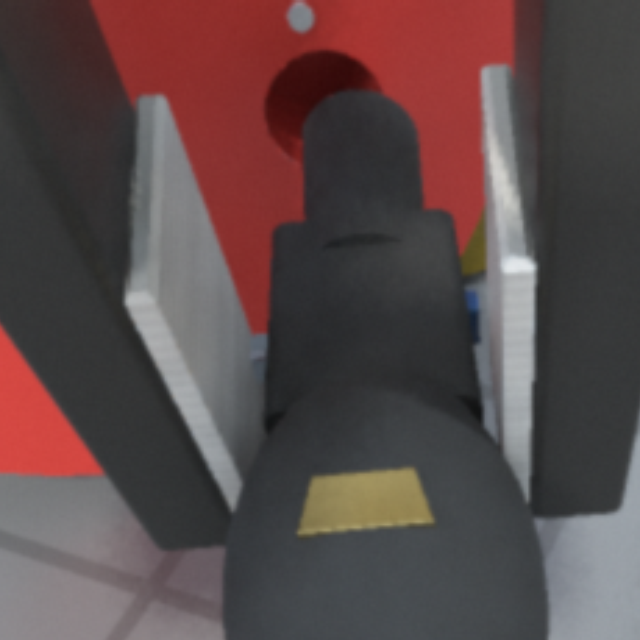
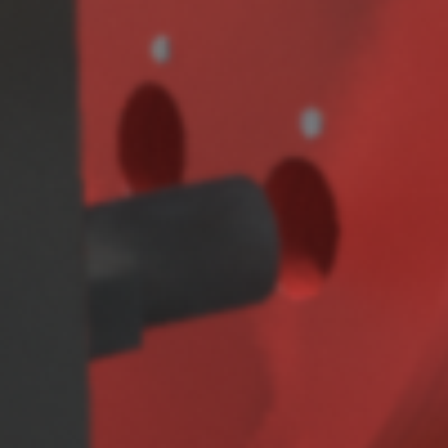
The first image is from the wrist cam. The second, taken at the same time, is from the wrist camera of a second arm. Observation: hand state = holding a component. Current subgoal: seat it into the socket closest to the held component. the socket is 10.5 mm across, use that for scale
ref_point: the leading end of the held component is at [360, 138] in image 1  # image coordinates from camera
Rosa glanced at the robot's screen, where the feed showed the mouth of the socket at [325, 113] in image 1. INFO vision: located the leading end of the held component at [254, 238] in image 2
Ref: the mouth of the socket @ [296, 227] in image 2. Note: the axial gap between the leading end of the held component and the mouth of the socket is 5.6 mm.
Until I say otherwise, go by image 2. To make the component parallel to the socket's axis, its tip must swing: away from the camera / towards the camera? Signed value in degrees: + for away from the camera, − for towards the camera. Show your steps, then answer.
If it were straight, the component would be seen about 54° from end-on
It's seen about 68° from end-on
Its back end leans 68 - 54 = 14° away from the camera, so its tip points towards the camera
So: 14
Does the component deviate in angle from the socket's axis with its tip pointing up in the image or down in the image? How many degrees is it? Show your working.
Tip at [254, 238]
10 mm back along its center line: [130, 264]
If it were straight, that would be at [142, 247]
The difference has a component of 15.8 px down in the image
At about 13.76 px/mm, that's 15.8 / 13.76 = 1.1 mm
Its back end leans asin(1.1 / 10) = 6° that way, so its tip points up in the image
So: 6° up
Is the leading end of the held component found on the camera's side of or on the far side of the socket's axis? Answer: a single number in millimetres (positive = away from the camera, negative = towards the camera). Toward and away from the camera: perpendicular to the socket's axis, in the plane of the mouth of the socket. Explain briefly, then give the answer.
Image 2: tip at [254, 238], socket at [296, 227]
Image 1: tip at [360, 138], socket at [325, 113]
Let g be the gap along the axis, d the offset away from image 2's camera, and s the offset downward in image 2
s ≈ 0.5 mm
In image 2 it looks 3.2 mm out along the axis: 0.8 g + 0.6 d = 3.2
In image 1 it looks 2.3 mm across the axis (right is positive): -0.95 d + 0.33 s = 2.3
Solving: g = 5.7 mm, d = -2.2 mm
So: -2.2
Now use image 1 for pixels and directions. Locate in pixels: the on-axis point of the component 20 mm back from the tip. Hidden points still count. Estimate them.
[371, 330]
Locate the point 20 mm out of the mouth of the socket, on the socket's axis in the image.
[366, 250]
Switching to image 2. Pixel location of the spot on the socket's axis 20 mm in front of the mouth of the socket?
[75, 246]
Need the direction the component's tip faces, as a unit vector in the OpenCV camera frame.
[0.95, -0.24, 0.21]
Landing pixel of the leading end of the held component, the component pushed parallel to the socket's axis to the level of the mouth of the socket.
[314, 232]
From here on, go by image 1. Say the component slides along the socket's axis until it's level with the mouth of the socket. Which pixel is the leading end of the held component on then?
[349, 103]
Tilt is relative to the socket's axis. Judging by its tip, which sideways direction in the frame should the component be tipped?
Left
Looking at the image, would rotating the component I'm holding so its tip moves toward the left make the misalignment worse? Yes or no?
No
